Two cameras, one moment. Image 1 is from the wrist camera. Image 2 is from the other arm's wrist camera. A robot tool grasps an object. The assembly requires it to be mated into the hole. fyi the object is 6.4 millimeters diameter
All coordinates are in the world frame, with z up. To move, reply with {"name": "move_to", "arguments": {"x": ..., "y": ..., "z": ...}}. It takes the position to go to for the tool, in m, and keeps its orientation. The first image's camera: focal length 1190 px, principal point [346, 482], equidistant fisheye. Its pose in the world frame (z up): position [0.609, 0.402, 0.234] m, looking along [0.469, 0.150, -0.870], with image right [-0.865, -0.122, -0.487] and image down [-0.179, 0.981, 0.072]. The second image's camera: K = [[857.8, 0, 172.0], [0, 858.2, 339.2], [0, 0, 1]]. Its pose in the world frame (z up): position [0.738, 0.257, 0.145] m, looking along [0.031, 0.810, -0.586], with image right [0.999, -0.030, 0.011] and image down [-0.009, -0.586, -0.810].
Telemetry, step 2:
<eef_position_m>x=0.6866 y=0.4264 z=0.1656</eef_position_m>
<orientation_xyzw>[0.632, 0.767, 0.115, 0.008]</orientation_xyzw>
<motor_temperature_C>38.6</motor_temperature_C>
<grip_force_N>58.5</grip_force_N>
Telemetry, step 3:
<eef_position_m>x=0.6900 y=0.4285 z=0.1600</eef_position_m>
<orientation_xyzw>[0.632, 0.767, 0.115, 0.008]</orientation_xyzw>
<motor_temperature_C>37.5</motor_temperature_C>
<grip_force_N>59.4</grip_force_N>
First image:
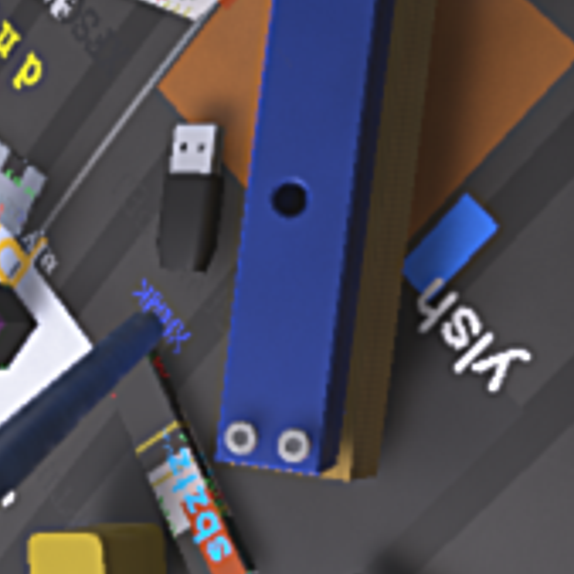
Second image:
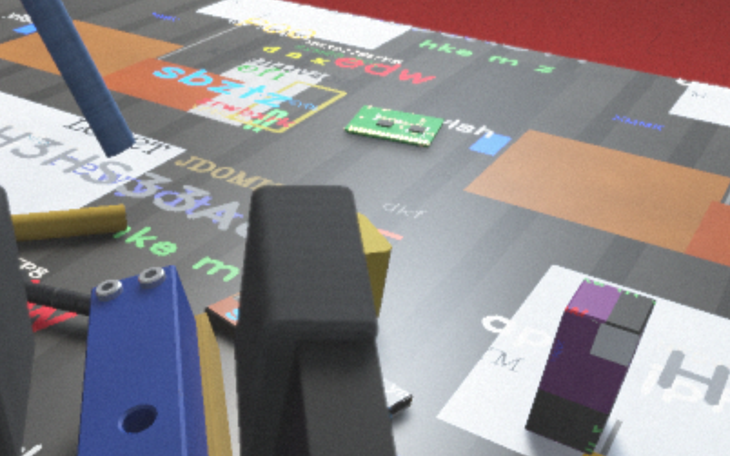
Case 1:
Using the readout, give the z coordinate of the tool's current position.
0.1600 m
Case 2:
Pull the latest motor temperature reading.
37.5 C
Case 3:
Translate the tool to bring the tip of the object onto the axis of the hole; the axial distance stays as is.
{"name": "move_to", "arguments": {"x": 0.6792, "y": 0.4012, "z": 0.1564}}
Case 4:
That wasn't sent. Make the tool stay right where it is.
{"name": "move_to", "arguments": {"x": 0.6900, "y": 0.4285, "z": 0.1600}}
